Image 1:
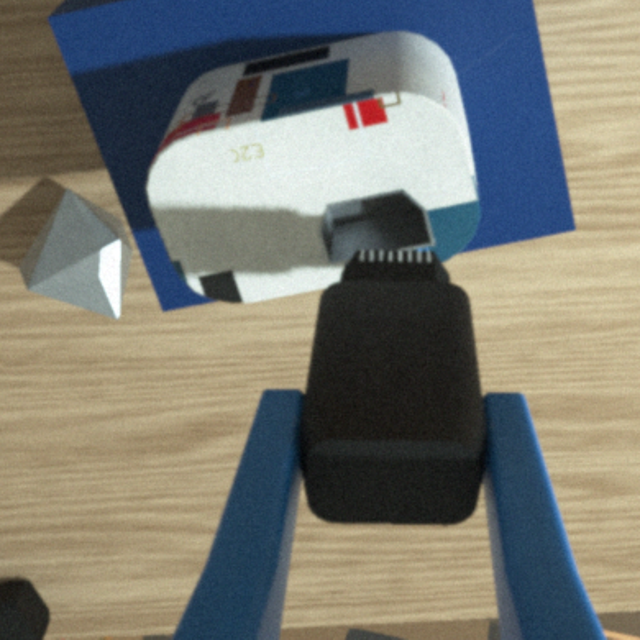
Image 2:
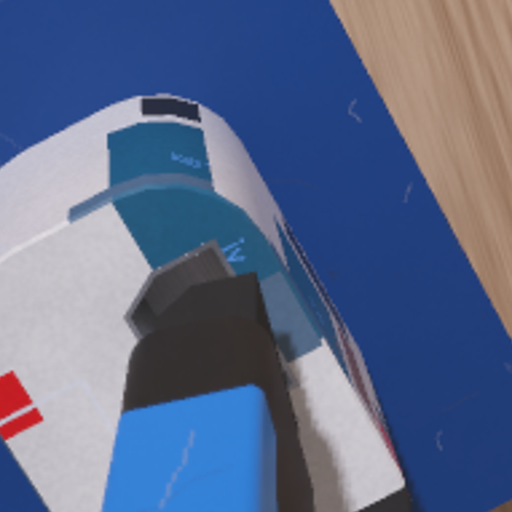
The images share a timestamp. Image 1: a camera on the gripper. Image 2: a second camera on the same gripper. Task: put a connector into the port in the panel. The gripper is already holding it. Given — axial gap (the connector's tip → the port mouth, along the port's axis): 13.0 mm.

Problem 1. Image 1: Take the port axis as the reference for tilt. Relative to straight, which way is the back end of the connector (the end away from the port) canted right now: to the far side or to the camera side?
Camera side

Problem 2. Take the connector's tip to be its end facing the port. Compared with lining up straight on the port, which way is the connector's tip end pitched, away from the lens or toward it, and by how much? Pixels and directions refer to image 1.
Away from the lens, 6.1°

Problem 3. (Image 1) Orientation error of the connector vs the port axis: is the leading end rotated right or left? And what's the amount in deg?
Right, 0.8 deg

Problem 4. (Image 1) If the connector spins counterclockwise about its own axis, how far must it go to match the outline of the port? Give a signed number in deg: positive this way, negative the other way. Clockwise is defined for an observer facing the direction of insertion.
13.7

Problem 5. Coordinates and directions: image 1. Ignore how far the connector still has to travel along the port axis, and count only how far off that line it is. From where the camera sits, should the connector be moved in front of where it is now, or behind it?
in front

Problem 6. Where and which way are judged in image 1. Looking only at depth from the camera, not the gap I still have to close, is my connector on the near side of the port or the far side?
It's on the far side.
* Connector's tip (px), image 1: (395,278)
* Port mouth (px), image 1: (373,226)
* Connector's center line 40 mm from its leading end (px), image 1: (393,435)
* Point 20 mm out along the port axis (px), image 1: (371,294)
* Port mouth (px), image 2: (206,340)
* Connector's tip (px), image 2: (224,361)
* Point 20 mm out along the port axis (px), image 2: (220,436)
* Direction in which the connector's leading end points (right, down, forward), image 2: [0.01, -0.28, 0.96]
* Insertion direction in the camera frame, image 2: [-0.09, -0.24, 0.97]
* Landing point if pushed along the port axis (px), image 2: (215,303)
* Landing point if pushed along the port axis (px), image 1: (394,236)

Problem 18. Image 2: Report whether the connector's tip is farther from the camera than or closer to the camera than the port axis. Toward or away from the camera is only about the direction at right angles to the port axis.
Closer

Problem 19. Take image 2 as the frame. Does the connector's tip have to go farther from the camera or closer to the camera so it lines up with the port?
Farther

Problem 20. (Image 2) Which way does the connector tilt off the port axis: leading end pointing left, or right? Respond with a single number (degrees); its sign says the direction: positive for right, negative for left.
6.0

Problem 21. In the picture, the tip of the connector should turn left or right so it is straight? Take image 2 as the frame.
left
